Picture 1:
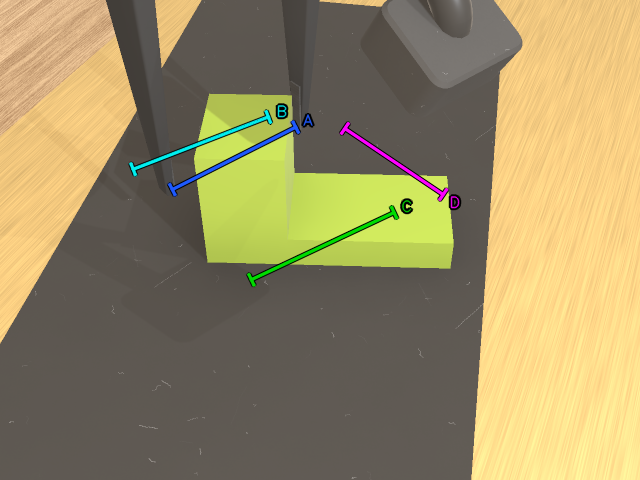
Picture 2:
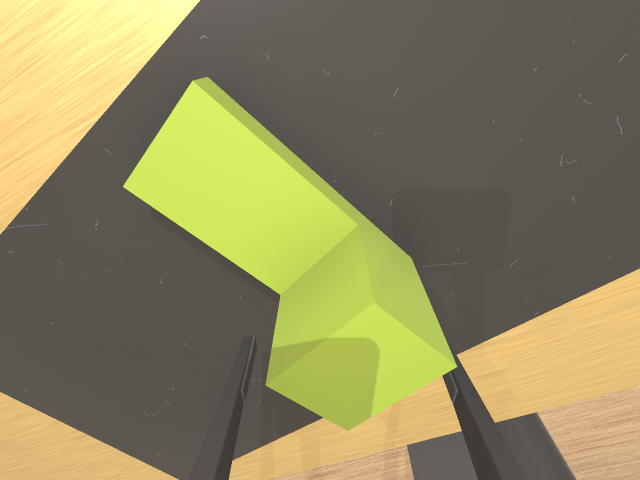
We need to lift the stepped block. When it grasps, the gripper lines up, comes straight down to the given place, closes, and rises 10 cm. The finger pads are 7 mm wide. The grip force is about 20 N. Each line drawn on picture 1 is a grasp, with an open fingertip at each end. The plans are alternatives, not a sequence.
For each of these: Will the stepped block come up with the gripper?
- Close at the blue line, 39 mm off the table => No
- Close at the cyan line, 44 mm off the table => No
